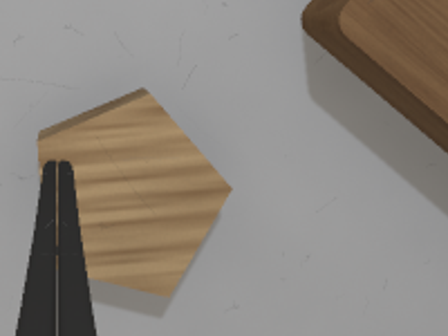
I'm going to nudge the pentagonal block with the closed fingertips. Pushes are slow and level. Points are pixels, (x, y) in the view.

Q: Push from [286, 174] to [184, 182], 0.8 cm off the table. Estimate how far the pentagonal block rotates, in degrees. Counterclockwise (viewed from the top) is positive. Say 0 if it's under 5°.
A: 0
